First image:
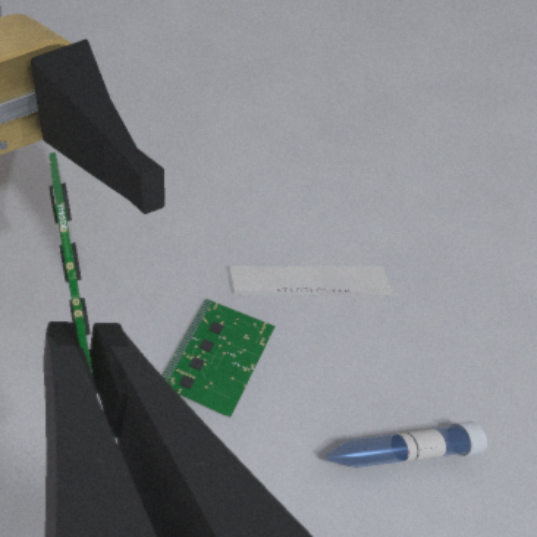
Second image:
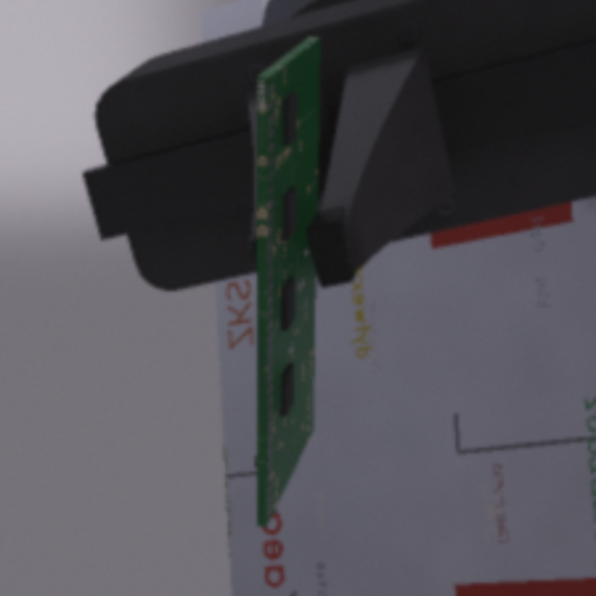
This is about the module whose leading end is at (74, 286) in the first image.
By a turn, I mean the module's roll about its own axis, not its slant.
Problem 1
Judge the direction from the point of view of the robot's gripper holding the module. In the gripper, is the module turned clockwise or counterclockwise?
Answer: counterclockwise
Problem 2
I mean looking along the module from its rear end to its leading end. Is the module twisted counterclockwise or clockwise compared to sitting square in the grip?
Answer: counterclockwise
